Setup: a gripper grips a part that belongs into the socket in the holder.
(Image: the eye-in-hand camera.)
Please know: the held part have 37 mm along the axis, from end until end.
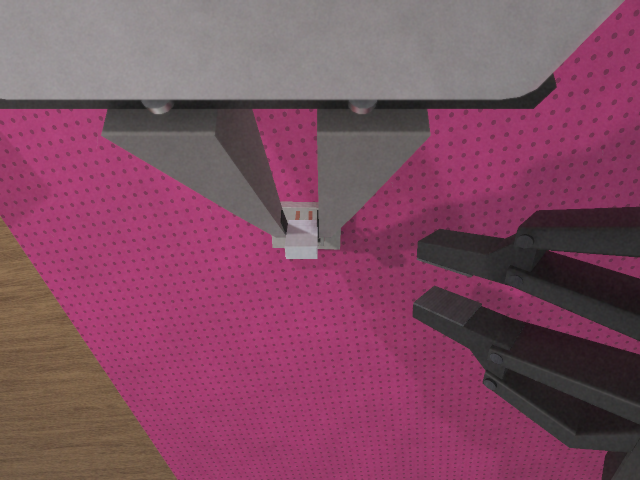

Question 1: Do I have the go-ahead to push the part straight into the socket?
No. Tilt the part's rear end 6.0 deg left and 16.7 deg closer to the camera, pivoting on its tip. Shift the part 0.9 cm right and 1.9 cm farther from the camera. Then slide it straight in.

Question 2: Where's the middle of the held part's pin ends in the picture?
(304, 212)

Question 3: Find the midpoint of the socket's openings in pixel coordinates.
(312, 240)

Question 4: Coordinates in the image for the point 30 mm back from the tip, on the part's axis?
(301, 243)

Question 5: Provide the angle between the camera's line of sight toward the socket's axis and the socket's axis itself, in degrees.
23.9 deg

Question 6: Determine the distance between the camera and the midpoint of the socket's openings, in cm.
17.7 cm

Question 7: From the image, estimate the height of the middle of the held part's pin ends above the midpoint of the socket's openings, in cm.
0.2 cm

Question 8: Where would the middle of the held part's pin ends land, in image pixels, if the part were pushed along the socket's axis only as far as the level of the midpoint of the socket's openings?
(304, 211)

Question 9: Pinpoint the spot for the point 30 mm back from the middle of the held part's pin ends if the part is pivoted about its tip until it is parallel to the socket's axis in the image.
(299, 229)
